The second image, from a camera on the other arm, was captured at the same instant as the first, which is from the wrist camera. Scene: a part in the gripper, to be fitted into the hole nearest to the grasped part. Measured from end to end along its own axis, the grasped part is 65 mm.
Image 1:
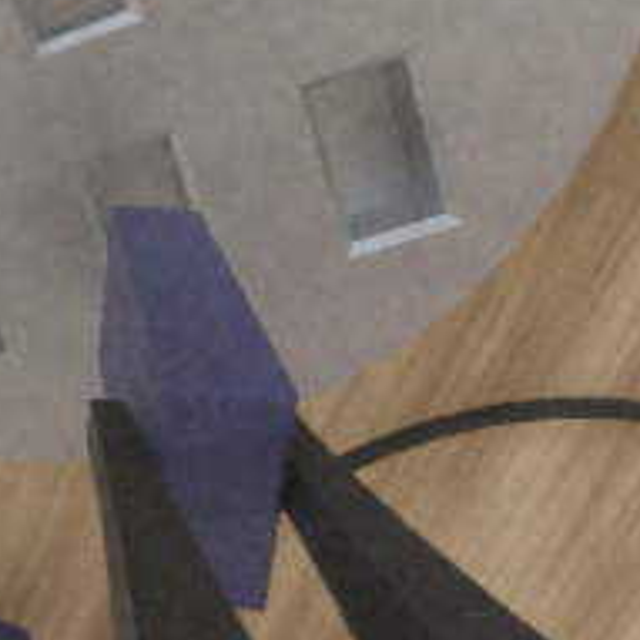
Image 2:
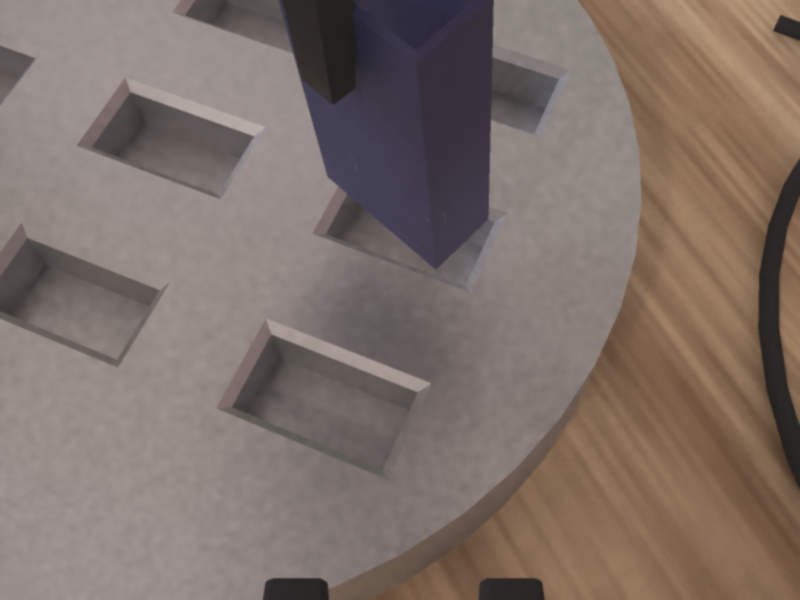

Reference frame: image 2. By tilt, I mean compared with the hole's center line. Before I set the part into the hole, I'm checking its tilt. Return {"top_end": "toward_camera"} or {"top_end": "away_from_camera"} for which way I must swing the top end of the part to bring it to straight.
{"top_end": "away_from_camera"}
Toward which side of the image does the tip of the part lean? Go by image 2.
Right
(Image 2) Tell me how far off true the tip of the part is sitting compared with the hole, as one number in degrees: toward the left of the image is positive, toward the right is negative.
-4.1°
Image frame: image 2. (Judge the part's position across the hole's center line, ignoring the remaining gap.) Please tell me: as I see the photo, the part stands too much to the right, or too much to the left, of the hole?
Too much to the left
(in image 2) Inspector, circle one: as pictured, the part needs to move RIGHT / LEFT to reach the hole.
Right
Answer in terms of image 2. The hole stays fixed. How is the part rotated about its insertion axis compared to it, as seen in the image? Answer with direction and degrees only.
clockwise 21.8 degrees
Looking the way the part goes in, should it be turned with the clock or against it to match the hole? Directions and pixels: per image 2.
Against it
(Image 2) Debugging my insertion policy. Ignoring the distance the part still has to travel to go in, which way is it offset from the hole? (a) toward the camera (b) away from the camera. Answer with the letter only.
a
